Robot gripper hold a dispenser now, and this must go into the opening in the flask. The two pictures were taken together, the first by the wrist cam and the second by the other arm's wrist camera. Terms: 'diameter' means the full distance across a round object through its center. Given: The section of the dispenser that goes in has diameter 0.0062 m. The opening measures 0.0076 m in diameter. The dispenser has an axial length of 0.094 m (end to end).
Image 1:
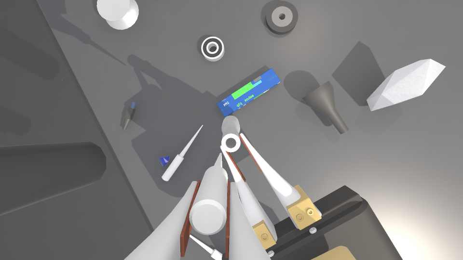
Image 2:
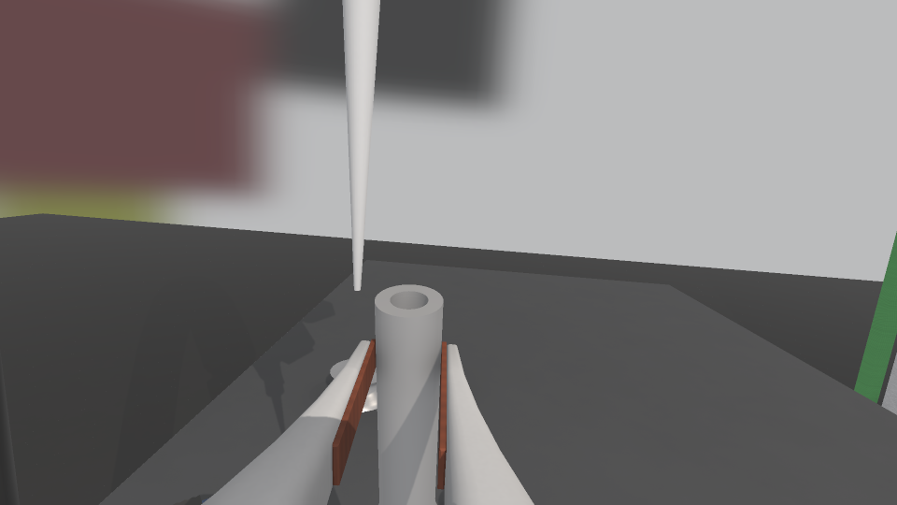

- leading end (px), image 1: [220, 153]
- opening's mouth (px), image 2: [409, 299]
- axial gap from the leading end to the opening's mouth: 2.9 mm
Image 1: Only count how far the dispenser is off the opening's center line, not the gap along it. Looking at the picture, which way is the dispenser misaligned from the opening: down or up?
Down
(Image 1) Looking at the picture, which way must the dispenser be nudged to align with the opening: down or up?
Up
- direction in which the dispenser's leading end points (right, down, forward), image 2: [-0.08, 0.94, 0.32]
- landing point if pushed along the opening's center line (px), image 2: [357, 303]
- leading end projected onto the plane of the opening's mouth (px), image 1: [220, 152]
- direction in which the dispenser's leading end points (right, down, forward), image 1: [-0.01, -0.10, 1.00]
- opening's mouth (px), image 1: [230, 143]
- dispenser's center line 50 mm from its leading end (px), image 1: [216, 174]
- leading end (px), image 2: [357, 289]
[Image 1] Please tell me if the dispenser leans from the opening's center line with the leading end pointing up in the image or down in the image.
down
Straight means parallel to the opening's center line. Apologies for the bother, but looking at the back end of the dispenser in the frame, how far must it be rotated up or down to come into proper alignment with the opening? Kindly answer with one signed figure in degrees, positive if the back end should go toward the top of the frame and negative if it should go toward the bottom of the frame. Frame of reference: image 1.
-3.9°
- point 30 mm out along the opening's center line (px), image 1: [230, 154]
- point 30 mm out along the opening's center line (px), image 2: [410, 144]
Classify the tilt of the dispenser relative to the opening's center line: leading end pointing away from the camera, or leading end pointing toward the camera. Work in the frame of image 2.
toward
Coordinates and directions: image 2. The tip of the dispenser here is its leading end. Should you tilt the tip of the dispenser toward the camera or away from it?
away
